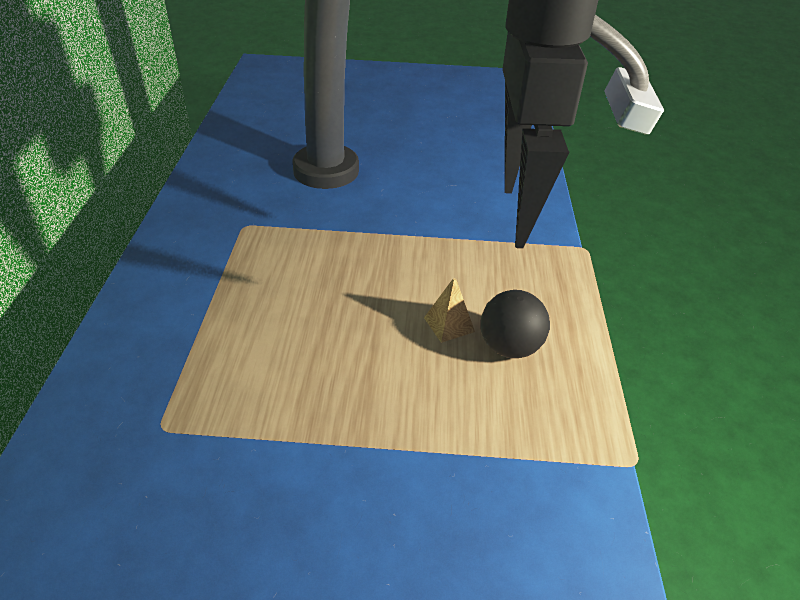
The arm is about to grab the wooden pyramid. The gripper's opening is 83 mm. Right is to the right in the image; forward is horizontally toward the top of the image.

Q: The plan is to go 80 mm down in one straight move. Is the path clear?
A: No.
